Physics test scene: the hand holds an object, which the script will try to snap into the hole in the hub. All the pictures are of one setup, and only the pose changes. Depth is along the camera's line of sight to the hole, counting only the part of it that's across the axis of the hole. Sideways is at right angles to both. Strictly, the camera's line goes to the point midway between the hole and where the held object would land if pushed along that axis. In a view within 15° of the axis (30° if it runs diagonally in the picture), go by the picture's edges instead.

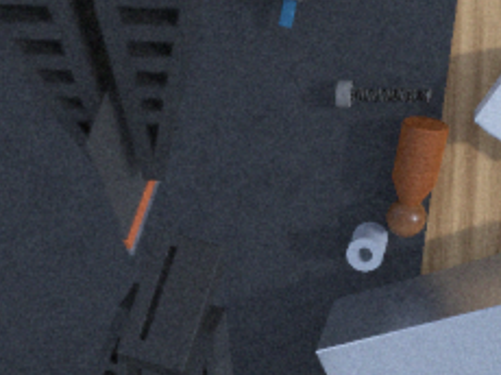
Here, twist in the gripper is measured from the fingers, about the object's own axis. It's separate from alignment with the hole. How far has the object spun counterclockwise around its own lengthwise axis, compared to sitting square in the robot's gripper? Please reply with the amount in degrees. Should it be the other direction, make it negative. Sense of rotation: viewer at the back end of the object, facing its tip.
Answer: -14.9

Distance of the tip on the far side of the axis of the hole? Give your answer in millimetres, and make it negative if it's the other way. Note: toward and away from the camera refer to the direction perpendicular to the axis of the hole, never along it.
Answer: 15.5
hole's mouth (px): (157, 291)
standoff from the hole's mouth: 22.1 mm

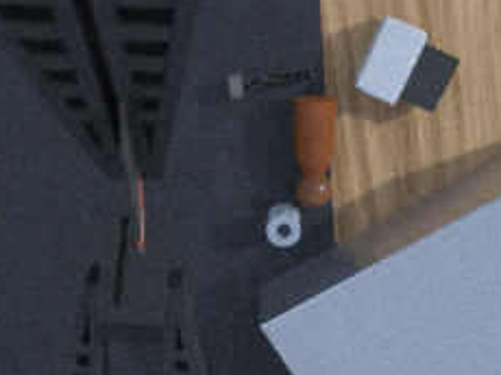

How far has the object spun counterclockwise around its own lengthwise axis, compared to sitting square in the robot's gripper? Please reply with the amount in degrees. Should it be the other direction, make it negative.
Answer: 4.9

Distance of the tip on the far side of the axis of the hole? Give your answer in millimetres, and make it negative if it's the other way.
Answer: 0.9
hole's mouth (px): (120, 258)
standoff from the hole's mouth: 28.7 mm

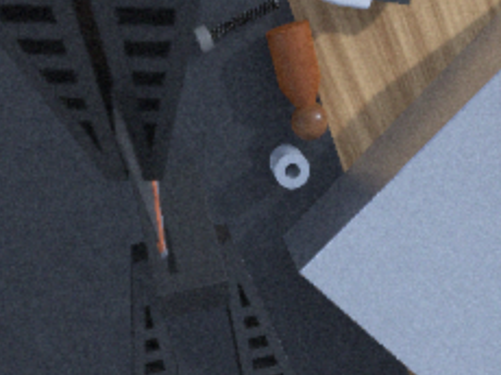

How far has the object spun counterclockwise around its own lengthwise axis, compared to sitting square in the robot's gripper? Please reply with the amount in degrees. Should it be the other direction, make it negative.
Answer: 10.5

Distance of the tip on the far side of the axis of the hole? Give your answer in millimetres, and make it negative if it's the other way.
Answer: -2.3
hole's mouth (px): (162, 227)
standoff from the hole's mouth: 13.8 mm

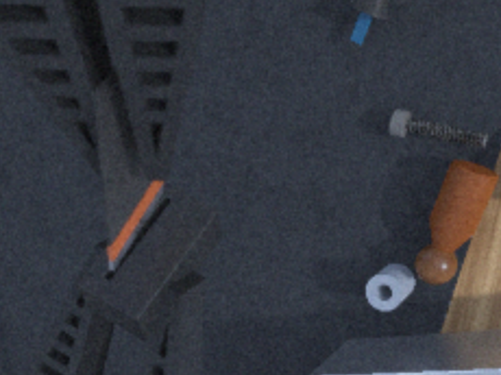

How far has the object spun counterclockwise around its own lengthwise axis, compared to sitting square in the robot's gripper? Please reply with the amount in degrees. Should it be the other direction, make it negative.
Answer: -20.2

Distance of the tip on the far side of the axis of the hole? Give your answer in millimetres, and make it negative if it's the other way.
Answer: -3.5
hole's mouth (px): (138, 236)
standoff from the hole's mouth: 9.5 mm

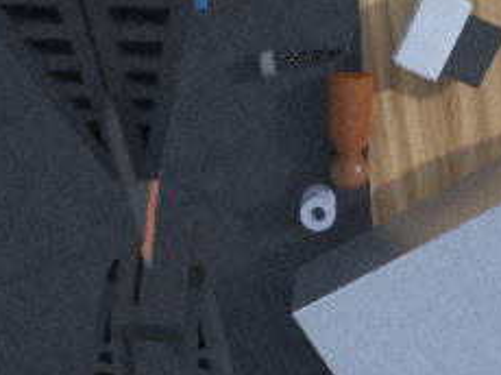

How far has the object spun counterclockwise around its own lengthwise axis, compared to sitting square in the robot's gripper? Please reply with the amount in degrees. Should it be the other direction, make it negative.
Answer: -0.5
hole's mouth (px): (140, 257)
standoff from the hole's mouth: 22.3 mm

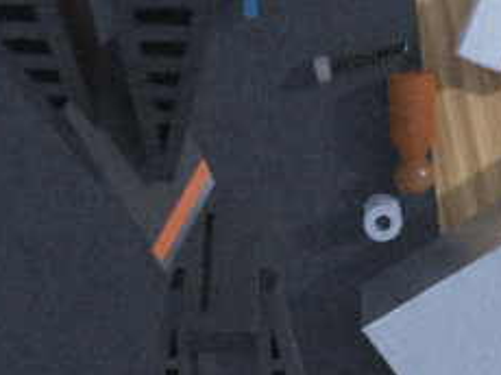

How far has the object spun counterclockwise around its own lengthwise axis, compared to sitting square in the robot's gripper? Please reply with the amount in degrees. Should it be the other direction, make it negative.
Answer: -22.7

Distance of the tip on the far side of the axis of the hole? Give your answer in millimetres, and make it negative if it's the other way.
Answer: 5.8
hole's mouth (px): (206, 260)
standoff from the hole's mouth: 9.5 mm

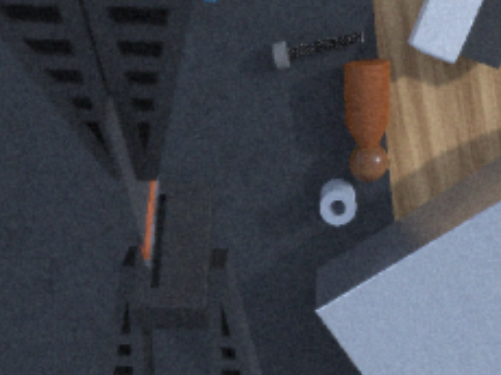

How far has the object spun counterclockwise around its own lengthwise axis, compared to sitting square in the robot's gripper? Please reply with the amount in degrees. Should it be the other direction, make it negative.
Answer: 0.0

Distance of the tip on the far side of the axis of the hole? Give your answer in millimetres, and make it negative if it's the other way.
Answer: 0.0
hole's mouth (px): (158, 238)
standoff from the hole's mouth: 11.0 mm
